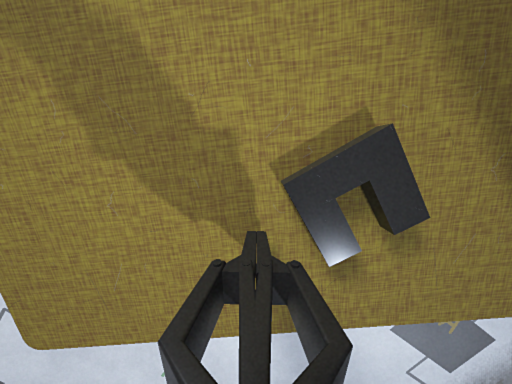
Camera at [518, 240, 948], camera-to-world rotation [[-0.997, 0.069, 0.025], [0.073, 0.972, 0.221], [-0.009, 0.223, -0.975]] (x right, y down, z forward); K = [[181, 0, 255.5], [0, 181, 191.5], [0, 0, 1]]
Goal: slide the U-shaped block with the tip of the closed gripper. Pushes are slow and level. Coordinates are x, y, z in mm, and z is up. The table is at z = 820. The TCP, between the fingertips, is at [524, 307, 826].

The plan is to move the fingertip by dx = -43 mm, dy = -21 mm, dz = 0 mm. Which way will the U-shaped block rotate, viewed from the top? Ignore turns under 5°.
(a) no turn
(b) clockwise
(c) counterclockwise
a
